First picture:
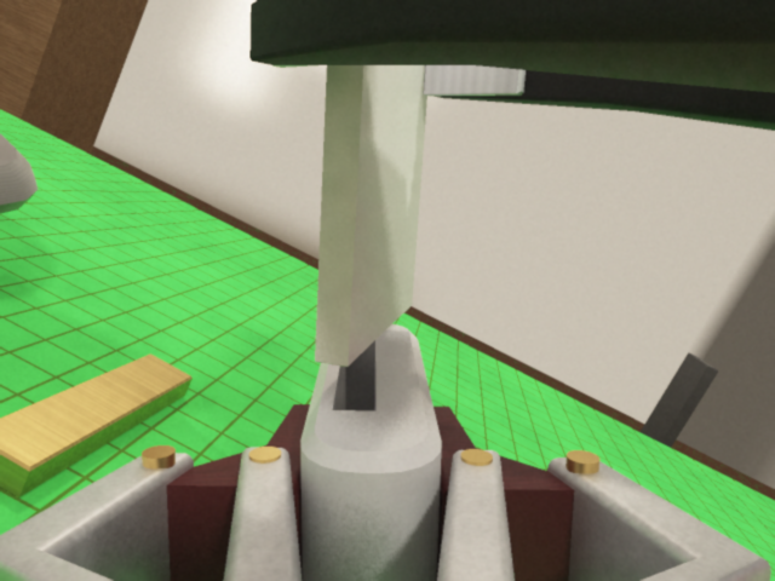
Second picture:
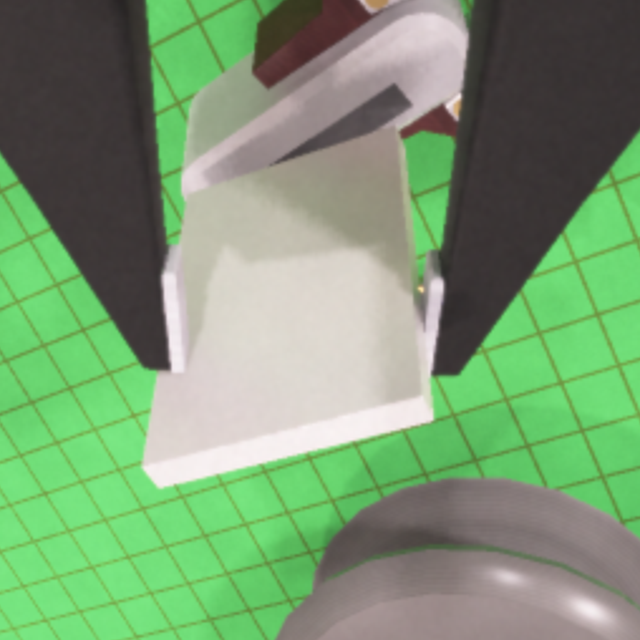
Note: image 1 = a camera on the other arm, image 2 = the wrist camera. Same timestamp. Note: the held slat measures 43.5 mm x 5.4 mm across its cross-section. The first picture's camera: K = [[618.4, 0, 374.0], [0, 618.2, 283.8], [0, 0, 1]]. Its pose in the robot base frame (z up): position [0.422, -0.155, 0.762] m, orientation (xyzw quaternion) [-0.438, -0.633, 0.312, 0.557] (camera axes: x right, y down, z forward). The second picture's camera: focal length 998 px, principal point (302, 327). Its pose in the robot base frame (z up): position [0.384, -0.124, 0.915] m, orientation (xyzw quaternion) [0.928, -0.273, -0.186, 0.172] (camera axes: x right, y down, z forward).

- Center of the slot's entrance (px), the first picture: (358, 361)
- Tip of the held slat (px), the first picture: (371, 329)
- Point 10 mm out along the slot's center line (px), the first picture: (358, 309)
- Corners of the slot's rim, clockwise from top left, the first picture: (346, 328), (375, 328), (375, 410), (332, 410)
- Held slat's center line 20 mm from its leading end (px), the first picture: (378, 222)
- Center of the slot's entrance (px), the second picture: (311, 155)
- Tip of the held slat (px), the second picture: (293, 170)
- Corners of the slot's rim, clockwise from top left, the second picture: (216, 200), (394, 82), (413, 105), (237, 219)
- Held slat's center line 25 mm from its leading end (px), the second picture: (290, 252)
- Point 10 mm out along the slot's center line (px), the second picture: (312, 186)
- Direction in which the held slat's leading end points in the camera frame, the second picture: [0.01, -0.69, 0.73]
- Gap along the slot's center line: 5 mm
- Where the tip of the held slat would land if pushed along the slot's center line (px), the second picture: (293, 153)
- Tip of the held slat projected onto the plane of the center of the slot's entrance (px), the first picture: (371, 357)
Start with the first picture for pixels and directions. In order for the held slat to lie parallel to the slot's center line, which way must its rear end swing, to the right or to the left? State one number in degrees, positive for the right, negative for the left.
-3
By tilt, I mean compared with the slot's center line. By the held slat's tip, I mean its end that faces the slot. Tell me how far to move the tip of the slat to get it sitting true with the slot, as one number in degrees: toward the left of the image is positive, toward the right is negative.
-3°
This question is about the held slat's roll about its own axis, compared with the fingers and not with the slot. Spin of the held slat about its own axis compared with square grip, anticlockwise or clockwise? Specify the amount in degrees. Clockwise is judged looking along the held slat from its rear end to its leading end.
Anticlockwise, 23°
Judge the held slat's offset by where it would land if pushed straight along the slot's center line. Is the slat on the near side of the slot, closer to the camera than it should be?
No
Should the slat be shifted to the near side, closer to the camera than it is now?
Yes
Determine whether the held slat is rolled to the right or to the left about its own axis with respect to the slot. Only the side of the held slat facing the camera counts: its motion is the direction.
Left
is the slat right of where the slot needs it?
yes
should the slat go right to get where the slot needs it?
no
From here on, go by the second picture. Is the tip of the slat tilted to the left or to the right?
The tip is tilted to the right.
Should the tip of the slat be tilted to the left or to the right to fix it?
The tip should be tilted to the left.
